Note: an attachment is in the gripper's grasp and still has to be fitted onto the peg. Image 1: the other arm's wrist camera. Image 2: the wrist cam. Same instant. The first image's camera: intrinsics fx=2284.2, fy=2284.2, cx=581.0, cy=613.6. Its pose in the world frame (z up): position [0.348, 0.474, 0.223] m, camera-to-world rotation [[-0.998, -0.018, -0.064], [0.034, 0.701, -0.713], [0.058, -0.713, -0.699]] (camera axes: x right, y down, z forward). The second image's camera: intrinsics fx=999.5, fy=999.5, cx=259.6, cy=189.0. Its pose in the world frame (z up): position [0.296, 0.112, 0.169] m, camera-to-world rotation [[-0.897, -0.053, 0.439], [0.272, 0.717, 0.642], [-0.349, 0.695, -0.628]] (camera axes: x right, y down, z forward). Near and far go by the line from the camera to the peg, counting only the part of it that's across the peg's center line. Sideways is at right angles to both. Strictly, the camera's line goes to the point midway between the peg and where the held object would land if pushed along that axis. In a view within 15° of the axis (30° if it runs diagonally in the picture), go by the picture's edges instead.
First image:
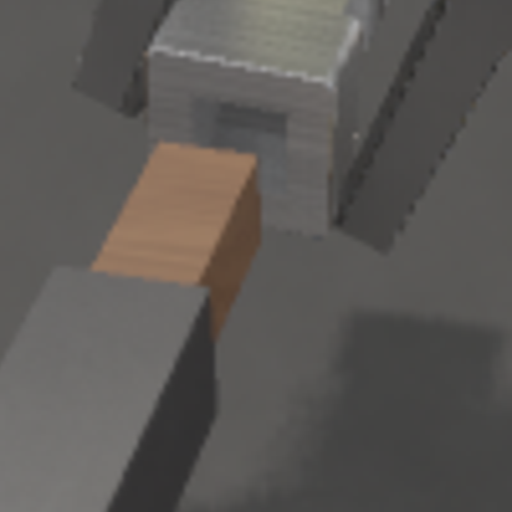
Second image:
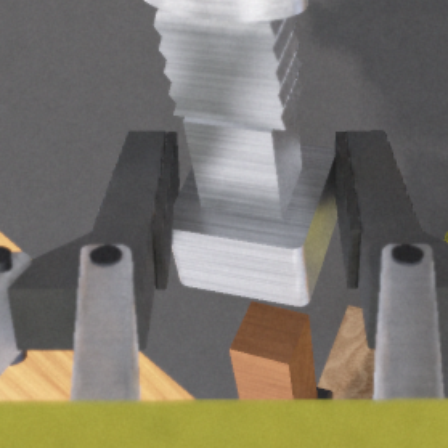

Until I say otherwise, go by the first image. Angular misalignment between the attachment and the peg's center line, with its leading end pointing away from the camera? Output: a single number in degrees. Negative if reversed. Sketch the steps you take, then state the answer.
Leading end at [239, 146]
30 mm back along its center line: [298, 22]
If it were straight, that would be at [298, 24]
The difference has a component of 1.8 px towards the camera
At about 6.42 px/mm, that's 1.8 / 6.42 = 0.3 mm
Its rear end leans asin(0.3 / 30) = 1° that way, so its leading end points away from the camera
Answer: +1
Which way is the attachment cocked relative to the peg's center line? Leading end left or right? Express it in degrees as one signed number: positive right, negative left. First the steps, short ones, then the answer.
Leading end at [239, 146]
30 mm back along its center line: [298, 22]
If it were straight, that would be at [298, 24]
The difference has a component of 1.0 px left
At about 7.76 px/mm, that's 1.0 / 7.76 = 0.1 mm
Its rear end leans asin(0.1 / 30) = 0° that way
Answer: 0
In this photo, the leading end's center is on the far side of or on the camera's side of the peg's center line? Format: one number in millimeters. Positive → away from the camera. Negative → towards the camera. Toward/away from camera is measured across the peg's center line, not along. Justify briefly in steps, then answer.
The first image: leading end at [239, 146], peg at [211, 191]
The second image: leading end at [261, 245], peg at [269, 331]
Let g be the gap along the axis, d the offset away from the first image's camera, and s the offset to the right in the first image
s ≈ 0.6 mm
In the first image it looks 6.5 mm out along the axis: 0.61 g - 0.79 d = 6.5
In the second image it looks 15.1 mm out along the axis: 0.59 g + 0.8 d - 0.04 s = 15.1
Solving: g = 18.0 mm, d = 5.6 mm
Answer: +5.6
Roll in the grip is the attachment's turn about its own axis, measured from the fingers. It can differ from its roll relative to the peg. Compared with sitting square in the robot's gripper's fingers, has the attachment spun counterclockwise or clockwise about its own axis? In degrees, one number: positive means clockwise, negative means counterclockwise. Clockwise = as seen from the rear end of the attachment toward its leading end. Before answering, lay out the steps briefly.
Across its leading end, its midline runs from [146, 128] to [331, 164]
Square in the fingers, that would run from [150, 105] to [326, 186]
So it's rolled about 17° clockwise
Answer: +17
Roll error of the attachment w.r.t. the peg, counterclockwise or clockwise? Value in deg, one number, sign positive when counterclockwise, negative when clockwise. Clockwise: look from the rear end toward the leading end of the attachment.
+4
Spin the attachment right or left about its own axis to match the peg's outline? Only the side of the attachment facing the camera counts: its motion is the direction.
Left
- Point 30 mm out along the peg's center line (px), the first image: [276, 58]
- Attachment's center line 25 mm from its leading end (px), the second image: [245, 143]
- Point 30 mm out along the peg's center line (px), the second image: [252, 223]
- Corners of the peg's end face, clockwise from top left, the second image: [251, 300], [308, 314], [288, 364], [229, 349]
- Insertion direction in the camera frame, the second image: [0.10, 0.69, 0.71]
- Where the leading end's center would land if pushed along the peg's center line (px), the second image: [270, 307]
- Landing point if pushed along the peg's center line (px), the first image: [199, 228]
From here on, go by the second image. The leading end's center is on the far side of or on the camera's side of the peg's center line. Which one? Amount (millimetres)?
Far side, 5.7 mm
